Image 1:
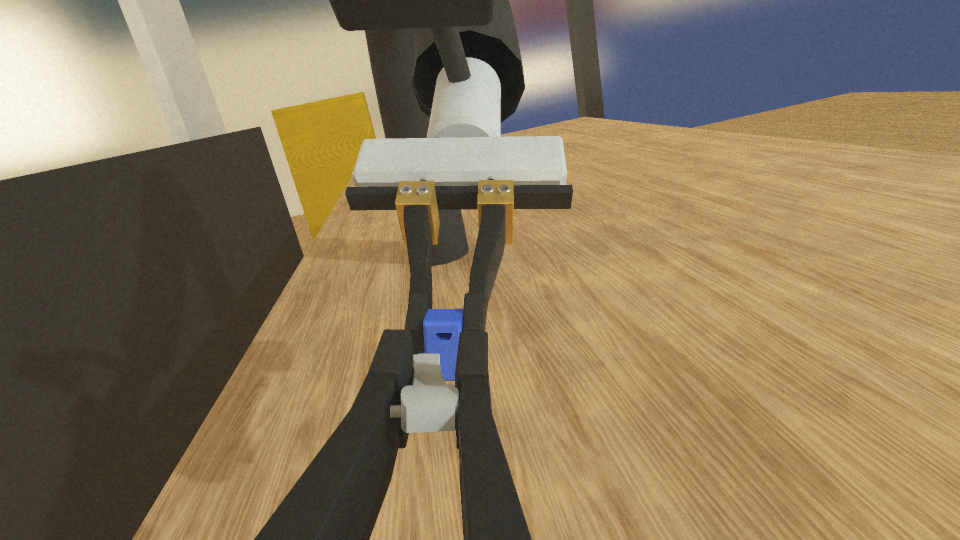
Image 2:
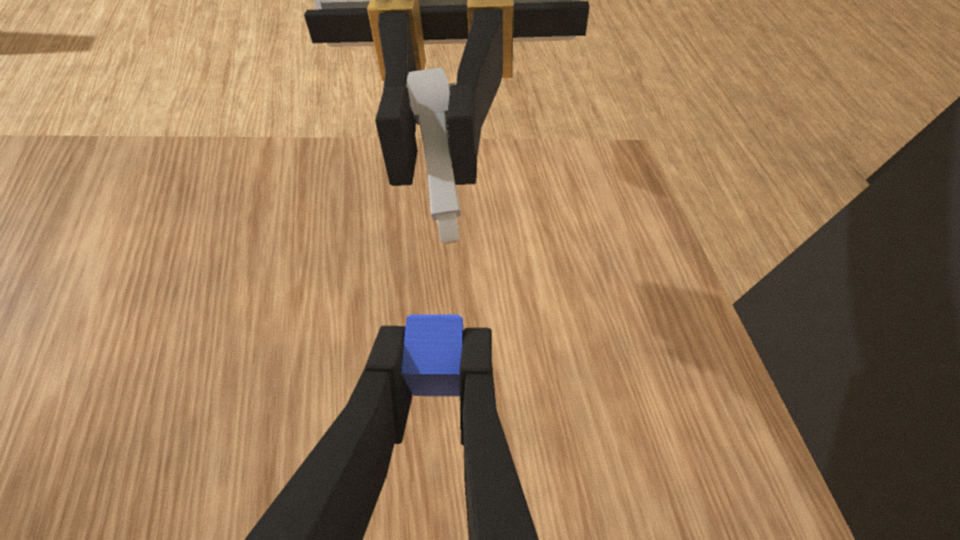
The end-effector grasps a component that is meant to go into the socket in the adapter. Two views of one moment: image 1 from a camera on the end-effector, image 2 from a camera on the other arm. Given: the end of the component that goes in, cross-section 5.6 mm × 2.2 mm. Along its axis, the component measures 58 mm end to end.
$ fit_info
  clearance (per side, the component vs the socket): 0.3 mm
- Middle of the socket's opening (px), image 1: [443, 336]
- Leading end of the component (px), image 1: [425, 355]
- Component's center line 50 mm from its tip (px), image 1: [429, 407]
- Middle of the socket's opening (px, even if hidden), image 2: [434, 320]
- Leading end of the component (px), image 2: [450, 242]
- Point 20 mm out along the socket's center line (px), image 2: [438, 255]
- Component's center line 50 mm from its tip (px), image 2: [429, 95]
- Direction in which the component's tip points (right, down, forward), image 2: [0.15, 0.94, -0.30]
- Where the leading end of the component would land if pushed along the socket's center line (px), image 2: [447, 317]
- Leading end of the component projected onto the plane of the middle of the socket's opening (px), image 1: [434, 330]
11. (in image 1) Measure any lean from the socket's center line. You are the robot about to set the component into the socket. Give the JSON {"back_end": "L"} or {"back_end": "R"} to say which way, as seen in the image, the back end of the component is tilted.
{"back_end": "R"}
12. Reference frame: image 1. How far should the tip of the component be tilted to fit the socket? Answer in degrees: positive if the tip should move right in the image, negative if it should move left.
+6°
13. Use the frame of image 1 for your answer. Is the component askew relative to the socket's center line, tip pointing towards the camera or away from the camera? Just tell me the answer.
Away
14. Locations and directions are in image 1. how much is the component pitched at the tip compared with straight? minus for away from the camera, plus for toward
-13°
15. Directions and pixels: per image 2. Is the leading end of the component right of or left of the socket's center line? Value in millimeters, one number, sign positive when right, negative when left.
3
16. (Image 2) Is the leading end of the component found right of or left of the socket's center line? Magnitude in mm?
Right, 3 mm
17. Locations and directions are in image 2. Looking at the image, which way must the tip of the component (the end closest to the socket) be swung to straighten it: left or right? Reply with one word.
left
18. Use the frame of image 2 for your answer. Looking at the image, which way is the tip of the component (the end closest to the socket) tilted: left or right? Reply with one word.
right
